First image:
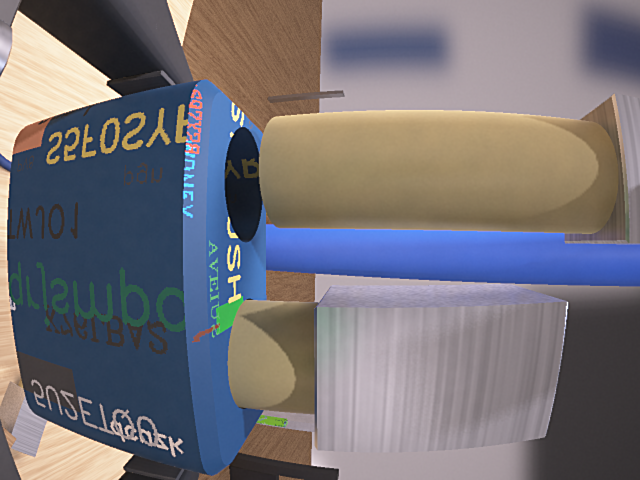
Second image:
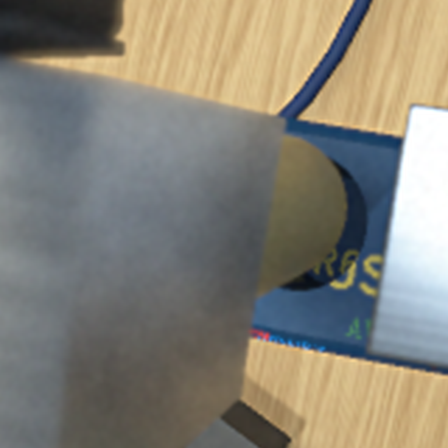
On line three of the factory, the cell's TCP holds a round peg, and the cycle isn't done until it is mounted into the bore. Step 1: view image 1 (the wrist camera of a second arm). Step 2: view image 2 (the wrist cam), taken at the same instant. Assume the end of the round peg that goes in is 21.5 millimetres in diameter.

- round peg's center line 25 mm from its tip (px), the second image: [233, 213]
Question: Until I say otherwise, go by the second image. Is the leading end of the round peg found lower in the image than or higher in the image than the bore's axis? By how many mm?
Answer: 1.9 mm higher
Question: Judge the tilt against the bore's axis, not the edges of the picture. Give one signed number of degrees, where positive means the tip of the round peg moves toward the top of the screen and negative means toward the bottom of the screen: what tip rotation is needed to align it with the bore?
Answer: -6
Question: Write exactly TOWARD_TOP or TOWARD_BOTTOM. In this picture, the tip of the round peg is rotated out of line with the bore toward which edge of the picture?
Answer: TOWARD_TOP
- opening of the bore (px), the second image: [298, 220]
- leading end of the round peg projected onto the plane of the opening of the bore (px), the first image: [249, 173]
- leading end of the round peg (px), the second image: [276, 205]
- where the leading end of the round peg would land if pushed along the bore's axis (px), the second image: [285, 208]
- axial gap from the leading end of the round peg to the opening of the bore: 6.4 mm
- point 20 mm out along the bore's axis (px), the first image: [352, 181]
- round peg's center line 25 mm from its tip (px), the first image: [414, 170]
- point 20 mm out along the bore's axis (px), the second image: [269, 213]
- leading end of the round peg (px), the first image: [280, 172]
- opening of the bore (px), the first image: [246, 184]
